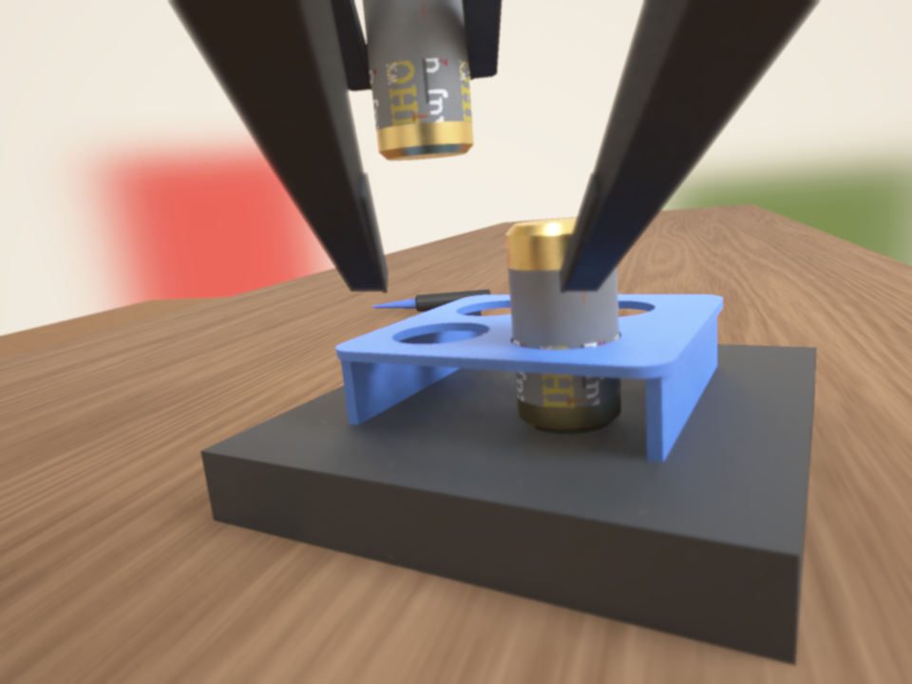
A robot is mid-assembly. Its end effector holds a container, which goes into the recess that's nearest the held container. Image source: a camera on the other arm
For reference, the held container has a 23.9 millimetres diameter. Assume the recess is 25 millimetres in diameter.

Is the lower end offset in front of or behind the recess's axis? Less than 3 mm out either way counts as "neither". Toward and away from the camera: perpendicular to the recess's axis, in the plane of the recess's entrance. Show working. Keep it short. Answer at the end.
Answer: Lower end at (427, 156), recess at (441, 332)
Gap along the axis ≈ 43.6 mm
Pushed straight in, it lands at (443, 326)
Its miss has a component of 5.5 px away from the viewer
Scale that way ≈ 0.77 px/mm
Offset = 5.5 / 0.77 = 7.1 mm
Answer: behind

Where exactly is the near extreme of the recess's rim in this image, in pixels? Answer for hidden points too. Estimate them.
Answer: (441, 343)

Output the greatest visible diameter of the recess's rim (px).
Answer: 98 px

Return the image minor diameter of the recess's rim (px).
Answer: 20 px

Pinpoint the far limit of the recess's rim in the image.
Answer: (440, 323)

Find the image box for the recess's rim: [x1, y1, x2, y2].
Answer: [392, 322, 489, 344]

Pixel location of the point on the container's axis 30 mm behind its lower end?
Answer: (415, 27)

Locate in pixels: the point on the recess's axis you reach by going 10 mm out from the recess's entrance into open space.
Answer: (437, 293)

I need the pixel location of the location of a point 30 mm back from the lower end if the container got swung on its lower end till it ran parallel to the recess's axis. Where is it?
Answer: (414, 27)

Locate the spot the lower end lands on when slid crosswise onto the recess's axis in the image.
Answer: (424, 155)

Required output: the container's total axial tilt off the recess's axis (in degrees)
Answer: 0 degrees
